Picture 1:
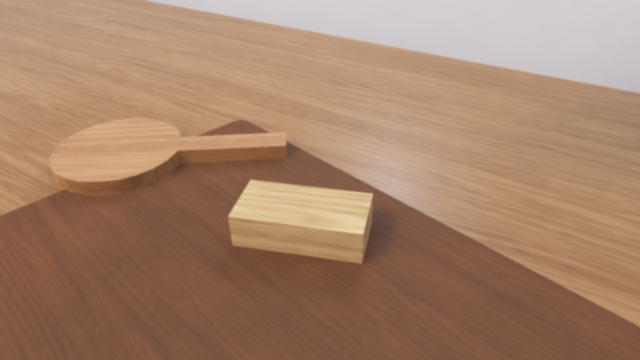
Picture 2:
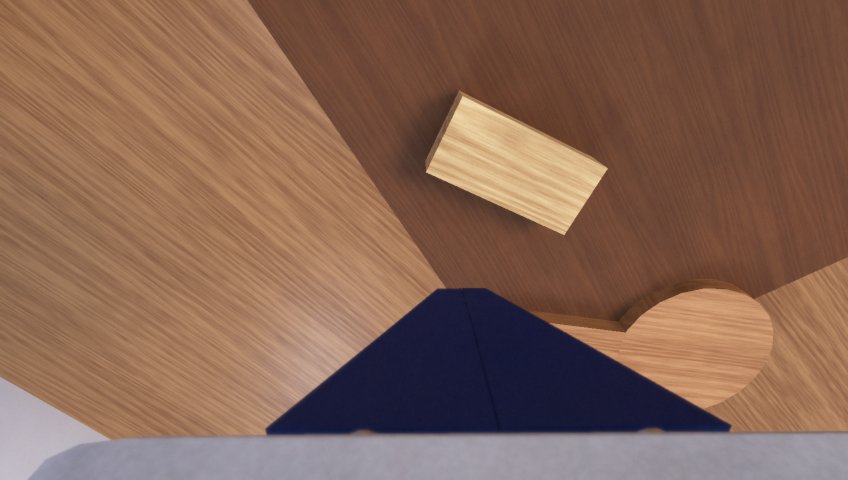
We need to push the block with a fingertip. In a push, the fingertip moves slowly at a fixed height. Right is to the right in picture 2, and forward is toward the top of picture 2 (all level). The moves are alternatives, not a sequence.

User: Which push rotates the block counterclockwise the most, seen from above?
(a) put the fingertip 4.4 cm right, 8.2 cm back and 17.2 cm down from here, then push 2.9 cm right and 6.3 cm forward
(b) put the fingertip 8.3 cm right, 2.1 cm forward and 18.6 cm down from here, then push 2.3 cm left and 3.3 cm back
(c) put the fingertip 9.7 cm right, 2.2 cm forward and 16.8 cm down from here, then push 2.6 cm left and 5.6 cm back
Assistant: (a)

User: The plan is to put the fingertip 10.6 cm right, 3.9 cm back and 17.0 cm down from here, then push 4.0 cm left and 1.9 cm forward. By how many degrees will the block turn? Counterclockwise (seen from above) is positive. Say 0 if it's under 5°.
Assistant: 0

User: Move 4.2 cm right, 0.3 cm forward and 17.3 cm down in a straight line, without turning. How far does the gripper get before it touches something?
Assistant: About 16.9 cm

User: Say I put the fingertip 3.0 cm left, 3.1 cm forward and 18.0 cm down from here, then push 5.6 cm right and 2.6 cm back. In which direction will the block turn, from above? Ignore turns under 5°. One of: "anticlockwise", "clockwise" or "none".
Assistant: none

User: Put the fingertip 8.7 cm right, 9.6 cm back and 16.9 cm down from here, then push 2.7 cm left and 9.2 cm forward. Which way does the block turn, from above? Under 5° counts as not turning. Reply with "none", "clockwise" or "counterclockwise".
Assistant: counterclockwise

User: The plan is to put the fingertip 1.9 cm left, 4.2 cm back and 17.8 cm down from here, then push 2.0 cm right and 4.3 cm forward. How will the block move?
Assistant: It slides, and turns clockwise by about 20° (seen from above).
